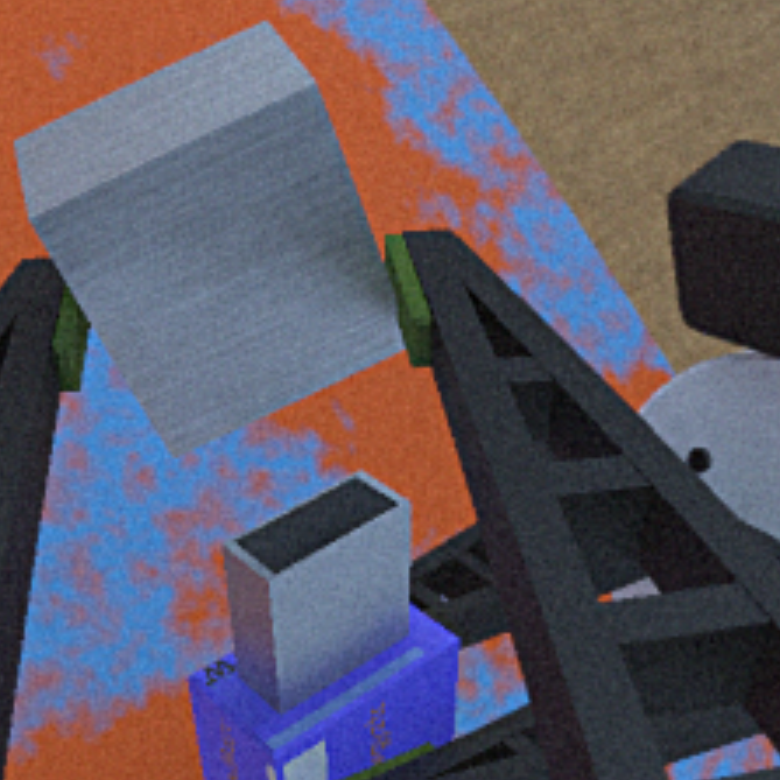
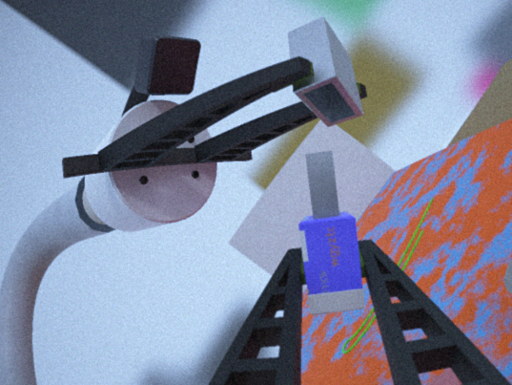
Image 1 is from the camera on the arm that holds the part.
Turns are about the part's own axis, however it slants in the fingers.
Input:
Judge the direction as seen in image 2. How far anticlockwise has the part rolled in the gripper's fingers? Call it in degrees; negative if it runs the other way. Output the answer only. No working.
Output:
-13

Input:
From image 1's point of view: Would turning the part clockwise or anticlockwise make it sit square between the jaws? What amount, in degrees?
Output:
13 deg clockwise

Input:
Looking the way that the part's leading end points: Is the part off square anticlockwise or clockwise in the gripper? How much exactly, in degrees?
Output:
13 deg anticlockwise

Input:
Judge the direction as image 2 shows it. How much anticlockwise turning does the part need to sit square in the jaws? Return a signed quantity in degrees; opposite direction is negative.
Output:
+13
